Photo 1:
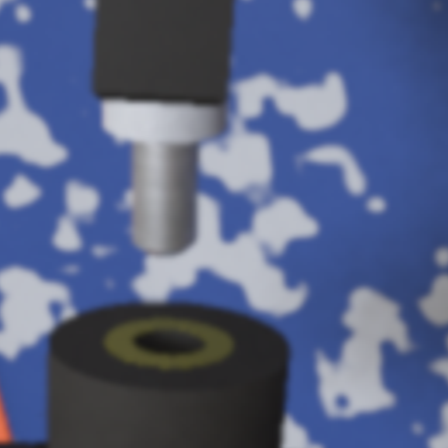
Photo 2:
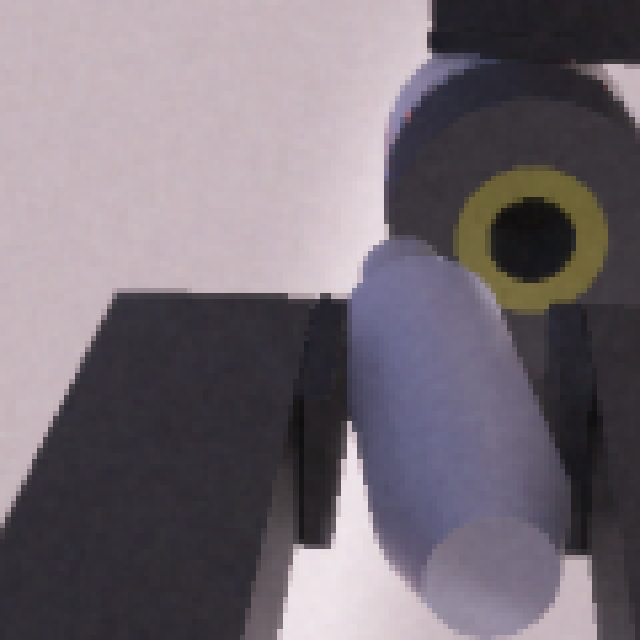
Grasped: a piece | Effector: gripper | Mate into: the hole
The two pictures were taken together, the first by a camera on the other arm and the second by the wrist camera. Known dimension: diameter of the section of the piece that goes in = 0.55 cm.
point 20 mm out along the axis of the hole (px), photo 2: [556, 344]
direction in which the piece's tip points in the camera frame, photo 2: [-0.12, -0.41, 0.90]
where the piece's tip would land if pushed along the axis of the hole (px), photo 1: [162, 304]

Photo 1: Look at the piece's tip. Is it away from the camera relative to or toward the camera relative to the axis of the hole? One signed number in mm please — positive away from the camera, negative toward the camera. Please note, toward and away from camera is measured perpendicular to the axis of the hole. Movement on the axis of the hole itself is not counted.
+8.9

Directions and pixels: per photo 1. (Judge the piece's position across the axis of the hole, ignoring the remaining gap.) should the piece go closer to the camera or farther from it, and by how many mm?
closer to the camera, 8.9 mm
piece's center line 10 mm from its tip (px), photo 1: [165, 135]
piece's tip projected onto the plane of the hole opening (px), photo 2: [398, 248]

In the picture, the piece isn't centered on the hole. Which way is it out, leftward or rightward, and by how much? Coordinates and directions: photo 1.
Leftward, 0.7 mm

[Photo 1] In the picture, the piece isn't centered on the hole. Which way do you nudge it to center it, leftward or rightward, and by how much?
Rightward, 0.7 mm
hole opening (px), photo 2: [531, 240]
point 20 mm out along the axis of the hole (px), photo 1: [179, 96]
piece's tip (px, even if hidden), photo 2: [400, 272]

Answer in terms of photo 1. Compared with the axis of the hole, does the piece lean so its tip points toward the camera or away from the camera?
away
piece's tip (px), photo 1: [164, 247]

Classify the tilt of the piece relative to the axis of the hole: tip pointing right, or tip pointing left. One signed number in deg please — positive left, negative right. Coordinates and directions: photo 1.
-1.5
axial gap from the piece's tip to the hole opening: 5.1 mm
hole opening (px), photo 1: [169, 342]
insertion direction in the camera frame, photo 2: [-0.04, -0.38, 0.92]
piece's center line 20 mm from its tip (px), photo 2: [437, 394]
